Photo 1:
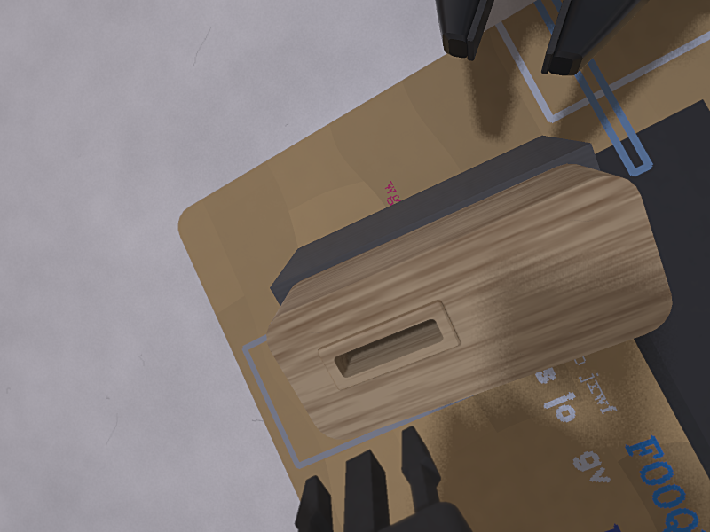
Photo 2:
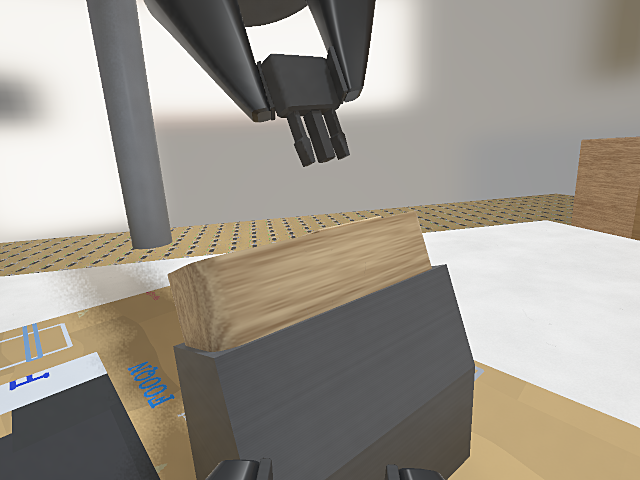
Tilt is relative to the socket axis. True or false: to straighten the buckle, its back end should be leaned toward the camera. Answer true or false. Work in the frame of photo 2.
false

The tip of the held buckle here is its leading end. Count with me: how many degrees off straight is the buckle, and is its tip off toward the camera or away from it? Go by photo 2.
6 degrees, away from the camera.

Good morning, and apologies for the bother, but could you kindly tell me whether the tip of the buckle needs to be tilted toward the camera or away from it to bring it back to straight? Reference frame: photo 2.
Toward

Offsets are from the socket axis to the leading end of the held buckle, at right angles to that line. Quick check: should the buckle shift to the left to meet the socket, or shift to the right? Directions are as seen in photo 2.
It should shift to the left.

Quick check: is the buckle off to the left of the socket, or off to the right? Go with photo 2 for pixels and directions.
It's off to the right.

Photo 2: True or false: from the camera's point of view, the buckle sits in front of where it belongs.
False

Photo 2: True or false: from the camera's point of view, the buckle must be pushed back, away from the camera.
False

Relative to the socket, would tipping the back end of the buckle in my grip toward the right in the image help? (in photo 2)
Yes

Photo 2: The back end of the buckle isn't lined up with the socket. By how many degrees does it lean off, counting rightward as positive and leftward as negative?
-3°

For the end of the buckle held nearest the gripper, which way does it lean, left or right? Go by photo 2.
left
